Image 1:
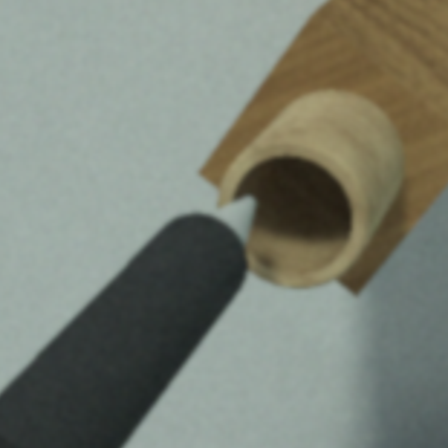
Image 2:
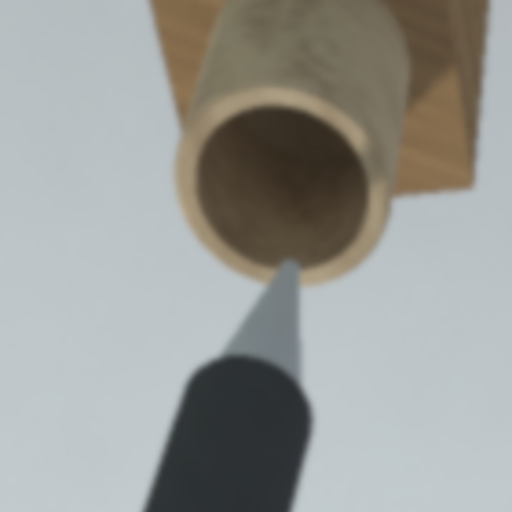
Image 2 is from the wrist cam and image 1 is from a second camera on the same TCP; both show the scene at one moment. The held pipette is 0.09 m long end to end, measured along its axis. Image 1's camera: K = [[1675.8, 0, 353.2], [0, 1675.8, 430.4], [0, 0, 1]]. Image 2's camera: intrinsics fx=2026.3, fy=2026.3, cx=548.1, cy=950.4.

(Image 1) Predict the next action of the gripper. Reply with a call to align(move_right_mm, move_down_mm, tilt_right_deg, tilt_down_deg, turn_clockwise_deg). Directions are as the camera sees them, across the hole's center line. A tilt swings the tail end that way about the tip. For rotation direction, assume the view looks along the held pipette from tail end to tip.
align(3.5, 2.4, -2, 2, 0)
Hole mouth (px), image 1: [291, 216]
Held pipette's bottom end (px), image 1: [249, 203]
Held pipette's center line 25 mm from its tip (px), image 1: [185, 278]
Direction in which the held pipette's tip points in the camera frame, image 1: [0.17, -0.39, 0.91]
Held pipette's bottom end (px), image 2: [290, 268]
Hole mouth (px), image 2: [282, 190]
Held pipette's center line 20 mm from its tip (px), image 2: [247, 414]
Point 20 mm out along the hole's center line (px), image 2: [252, 329]
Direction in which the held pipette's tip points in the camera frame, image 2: [0.06, -0.73, 0.68]
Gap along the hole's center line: 4 mm
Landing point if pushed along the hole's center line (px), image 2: [295, 242]
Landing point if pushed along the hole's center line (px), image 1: [258, 192]

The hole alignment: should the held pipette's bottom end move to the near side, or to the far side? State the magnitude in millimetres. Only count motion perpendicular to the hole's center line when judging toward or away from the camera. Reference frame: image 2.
Near side, 4 mm

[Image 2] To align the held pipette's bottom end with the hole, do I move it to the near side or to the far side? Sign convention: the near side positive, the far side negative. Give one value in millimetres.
4

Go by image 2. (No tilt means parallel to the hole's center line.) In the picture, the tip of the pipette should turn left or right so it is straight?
left

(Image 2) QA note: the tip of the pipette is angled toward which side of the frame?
Right
